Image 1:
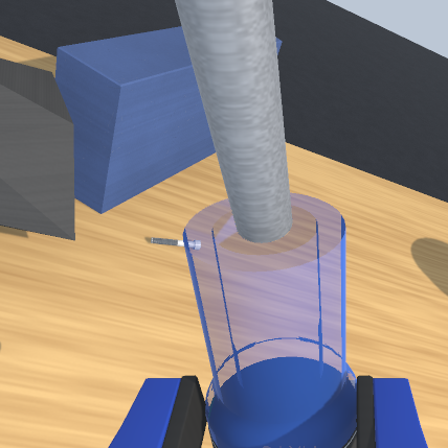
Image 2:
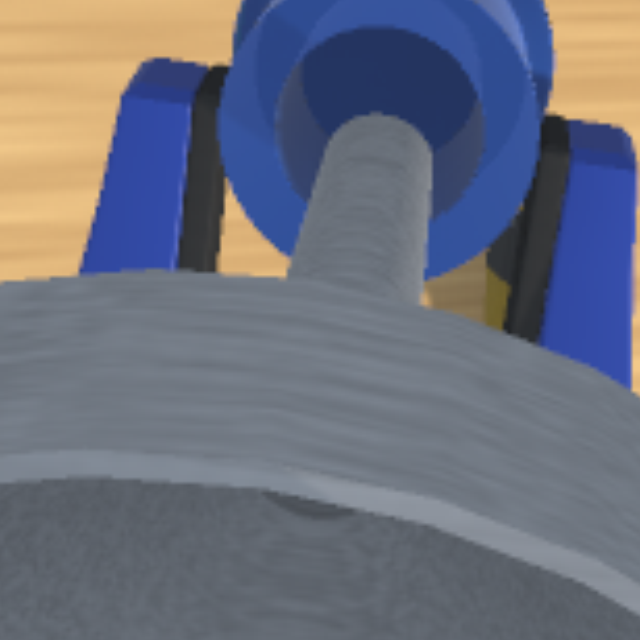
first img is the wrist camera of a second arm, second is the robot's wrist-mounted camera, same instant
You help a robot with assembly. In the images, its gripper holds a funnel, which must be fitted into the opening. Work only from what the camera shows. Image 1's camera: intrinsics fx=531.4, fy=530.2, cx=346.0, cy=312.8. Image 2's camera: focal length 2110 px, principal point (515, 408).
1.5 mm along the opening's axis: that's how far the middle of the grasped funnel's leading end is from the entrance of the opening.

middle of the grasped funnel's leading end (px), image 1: (264, 223)
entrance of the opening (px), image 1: (265, 227)
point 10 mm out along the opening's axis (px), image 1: (256, 148)
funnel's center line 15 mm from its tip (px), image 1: (243, 107)
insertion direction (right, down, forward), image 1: [0.00, 0.78, 0.62]
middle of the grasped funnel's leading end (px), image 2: (378, 164)
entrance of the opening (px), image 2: (379, 131)
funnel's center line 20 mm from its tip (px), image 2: (349, 315)
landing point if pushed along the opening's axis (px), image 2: (379, 160)
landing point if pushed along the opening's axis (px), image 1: (265, 234)

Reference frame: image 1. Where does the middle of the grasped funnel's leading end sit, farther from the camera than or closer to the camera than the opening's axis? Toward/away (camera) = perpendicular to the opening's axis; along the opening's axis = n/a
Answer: closer

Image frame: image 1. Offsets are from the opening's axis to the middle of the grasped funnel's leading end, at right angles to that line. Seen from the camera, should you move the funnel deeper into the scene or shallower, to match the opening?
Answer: Deeper

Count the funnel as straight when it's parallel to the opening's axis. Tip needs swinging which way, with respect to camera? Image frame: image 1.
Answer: Toward the camera.

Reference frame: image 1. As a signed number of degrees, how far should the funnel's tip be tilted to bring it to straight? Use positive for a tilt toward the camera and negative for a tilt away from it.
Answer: +13°

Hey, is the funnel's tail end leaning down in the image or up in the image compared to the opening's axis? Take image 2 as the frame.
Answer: down

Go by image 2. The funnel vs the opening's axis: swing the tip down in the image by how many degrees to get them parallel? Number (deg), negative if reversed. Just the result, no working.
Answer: 13

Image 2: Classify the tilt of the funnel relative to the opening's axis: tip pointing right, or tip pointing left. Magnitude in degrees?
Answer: 3° right

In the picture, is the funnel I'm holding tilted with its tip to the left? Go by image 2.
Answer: No
